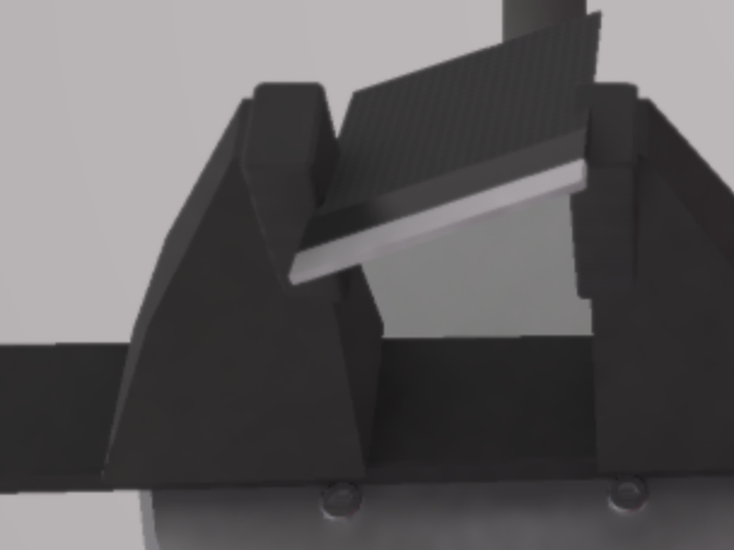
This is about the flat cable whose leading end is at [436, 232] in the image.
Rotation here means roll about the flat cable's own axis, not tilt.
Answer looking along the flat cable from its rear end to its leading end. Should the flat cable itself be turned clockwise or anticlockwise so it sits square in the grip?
anticlockwise

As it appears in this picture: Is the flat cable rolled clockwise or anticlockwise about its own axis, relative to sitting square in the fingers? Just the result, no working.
anticlockwise

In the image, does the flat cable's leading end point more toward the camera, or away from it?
toward

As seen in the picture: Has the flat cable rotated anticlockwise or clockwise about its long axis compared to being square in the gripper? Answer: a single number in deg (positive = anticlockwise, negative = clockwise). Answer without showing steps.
21
